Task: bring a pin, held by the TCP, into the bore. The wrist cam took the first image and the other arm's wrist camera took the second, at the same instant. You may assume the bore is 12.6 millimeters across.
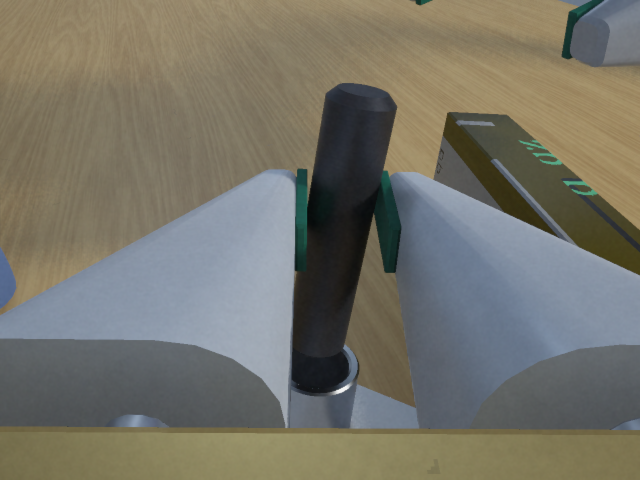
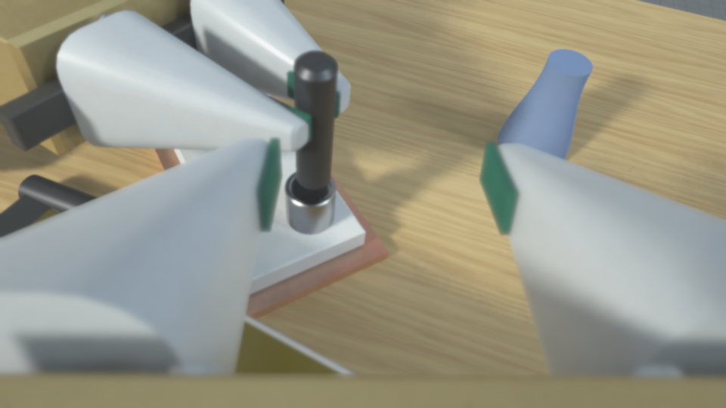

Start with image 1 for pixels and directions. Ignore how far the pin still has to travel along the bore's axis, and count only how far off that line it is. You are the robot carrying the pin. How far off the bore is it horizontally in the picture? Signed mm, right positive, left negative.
-0.7 mm
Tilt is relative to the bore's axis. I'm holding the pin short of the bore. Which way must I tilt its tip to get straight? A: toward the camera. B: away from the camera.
B
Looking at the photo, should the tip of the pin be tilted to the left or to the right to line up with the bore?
To the right.
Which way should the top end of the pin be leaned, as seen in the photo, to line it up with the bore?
Left
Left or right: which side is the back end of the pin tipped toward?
Right
